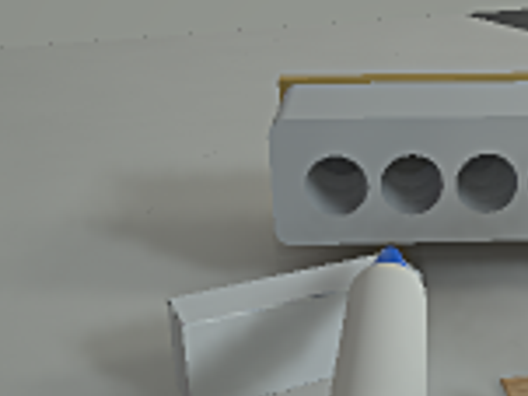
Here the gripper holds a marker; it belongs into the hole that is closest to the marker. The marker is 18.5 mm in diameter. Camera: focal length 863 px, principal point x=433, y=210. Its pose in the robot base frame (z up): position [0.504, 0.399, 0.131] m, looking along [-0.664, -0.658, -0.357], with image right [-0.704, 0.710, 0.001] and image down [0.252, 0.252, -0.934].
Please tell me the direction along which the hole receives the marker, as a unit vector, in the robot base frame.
[-0.66, -0.75, 0.00]
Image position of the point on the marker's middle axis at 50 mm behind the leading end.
x=384, y=328
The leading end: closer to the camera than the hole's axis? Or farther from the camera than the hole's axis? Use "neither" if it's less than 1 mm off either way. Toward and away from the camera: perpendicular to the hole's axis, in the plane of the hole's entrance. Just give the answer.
Farther
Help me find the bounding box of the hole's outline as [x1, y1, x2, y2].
[380, 155, 443, 214]
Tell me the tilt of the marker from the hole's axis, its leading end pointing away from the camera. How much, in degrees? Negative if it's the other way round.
2
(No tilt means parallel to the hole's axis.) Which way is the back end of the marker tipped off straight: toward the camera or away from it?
The back end is tipped toward the camera.
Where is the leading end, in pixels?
x=391, y=245
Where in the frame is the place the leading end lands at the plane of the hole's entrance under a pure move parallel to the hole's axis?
x=389, y=193
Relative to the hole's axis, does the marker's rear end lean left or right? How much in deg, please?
Left, 3°
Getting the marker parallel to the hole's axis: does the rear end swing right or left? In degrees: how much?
Right, 3°
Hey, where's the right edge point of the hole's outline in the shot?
x=443, y=182
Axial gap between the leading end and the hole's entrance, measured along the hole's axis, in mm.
Hard to tell at this size: about 20 to 48 mm. A closer look would help.
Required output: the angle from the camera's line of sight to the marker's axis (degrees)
22°
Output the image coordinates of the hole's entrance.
x=412, y=185
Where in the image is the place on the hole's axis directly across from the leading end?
x=417, y=236
